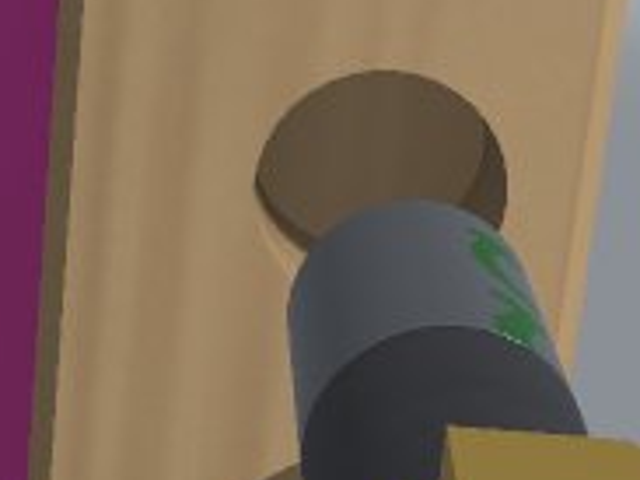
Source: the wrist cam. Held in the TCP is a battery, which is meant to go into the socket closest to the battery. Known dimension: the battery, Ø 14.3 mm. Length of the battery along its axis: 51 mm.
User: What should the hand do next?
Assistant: It's lined up and straight, so push it straight in.
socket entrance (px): (380, 192)
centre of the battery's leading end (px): (409, 314)
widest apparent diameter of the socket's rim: 254 px
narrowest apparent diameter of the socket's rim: 239 px
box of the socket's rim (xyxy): [254, 70, 507, 311]
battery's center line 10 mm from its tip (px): (425, 382)
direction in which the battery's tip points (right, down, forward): [0.00, -0.32, 0.95]
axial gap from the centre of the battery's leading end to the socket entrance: 22.2 mm
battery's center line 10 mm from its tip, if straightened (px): (425, 382)
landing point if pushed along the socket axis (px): (380, 193)
